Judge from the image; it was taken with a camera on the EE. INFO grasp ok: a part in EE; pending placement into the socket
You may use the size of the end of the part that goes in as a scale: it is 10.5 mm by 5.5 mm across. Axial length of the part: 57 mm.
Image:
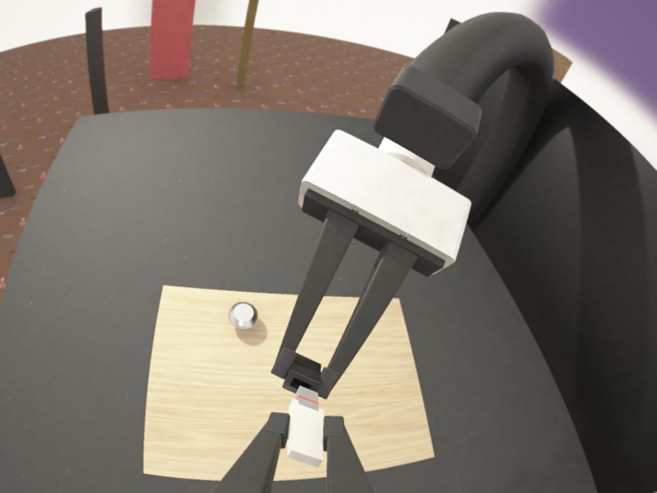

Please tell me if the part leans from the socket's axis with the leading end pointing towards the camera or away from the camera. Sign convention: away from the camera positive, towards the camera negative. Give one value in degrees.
-1

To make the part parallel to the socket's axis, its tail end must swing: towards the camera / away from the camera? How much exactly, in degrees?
towards, 1 degree

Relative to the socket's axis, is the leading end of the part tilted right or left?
left

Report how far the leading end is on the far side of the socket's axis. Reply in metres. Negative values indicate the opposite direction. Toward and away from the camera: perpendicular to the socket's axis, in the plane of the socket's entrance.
0.0031

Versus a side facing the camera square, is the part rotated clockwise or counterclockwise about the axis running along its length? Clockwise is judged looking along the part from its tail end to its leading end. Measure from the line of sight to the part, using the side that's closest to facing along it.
clockwise

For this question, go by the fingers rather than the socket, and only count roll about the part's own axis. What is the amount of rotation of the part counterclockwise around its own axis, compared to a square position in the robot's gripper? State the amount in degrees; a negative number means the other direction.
-22

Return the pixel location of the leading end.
(306, 393)

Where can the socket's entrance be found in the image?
(300, 385)

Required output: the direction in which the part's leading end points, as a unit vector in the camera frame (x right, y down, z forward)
[-0.05, -0.01, 1.00]

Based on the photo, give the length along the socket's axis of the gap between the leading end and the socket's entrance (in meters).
0.0014 m

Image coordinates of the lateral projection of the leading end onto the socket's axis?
(300, 386)

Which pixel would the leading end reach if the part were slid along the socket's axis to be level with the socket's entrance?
(306, 391)

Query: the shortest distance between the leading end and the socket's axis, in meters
0.0050 m
